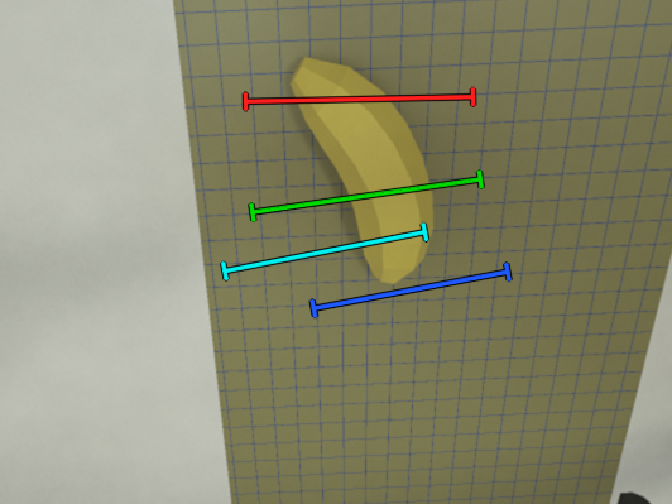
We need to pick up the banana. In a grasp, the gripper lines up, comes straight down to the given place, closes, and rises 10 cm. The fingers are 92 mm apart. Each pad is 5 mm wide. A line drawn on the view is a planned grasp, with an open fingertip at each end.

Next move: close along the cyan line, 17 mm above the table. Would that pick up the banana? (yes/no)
no
